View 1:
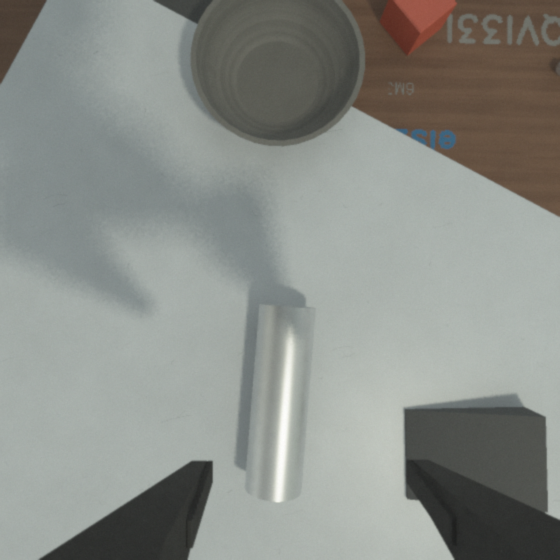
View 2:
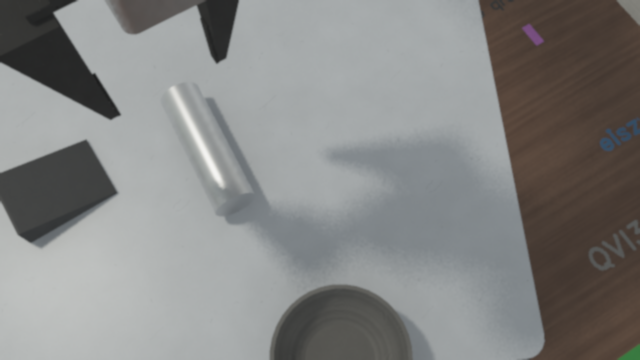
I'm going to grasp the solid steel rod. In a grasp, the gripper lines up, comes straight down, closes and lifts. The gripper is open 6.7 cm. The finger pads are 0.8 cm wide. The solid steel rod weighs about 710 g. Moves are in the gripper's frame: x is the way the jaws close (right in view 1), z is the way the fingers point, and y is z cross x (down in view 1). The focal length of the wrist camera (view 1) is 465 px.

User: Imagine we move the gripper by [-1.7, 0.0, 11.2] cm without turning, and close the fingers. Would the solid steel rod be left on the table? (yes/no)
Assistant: no
